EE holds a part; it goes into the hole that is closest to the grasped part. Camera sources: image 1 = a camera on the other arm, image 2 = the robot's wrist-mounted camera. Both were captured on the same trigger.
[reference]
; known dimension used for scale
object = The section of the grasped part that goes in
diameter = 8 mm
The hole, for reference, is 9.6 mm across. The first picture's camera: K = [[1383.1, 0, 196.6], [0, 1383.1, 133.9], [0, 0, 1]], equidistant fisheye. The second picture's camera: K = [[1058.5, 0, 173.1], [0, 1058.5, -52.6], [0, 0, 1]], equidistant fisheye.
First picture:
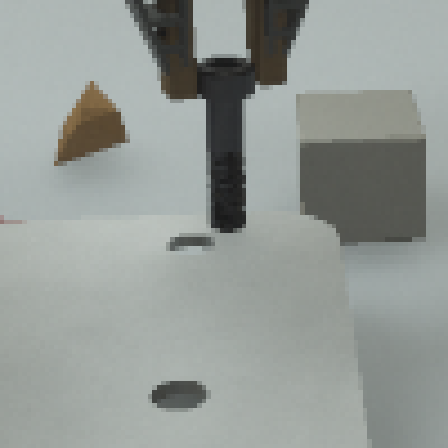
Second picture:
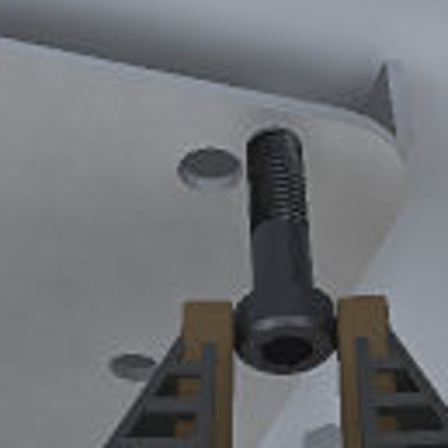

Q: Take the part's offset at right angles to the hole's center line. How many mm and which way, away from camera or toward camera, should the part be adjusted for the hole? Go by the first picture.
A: 7.4 mm toward the camera.

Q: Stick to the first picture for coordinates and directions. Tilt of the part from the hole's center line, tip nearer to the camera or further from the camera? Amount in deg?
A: nearer, 1°

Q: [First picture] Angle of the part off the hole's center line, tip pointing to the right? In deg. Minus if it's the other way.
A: -2

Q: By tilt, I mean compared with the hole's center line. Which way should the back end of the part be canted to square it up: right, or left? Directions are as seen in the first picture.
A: It should be canted left.

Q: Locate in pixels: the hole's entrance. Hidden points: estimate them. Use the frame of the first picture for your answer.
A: (190, 244)

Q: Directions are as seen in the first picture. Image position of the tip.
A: (227, 225)

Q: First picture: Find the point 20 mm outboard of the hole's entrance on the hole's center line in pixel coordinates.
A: (184, 153)

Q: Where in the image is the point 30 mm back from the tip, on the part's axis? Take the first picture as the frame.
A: (224, 87)

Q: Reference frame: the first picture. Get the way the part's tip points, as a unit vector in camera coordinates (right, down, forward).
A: [0.03, 0.93, 0.36]

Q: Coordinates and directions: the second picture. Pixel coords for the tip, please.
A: (273, 145)

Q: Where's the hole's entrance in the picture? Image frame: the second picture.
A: (210, 171)

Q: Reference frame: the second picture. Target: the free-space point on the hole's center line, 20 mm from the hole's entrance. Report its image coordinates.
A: (205, 279)

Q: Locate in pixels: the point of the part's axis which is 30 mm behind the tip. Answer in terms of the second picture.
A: (284, 317)

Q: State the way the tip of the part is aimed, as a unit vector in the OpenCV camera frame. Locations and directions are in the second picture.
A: [0.02, -0.56, 0.82]

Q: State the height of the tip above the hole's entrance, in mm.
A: 0.3 mm

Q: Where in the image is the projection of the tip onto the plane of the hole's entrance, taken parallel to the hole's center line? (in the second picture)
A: (273, 144)

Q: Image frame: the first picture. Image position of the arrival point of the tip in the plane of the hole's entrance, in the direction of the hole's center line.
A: (227, 226)

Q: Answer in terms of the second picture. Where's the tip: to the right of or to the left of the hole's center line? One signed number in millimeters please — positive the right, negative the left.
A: 9.0
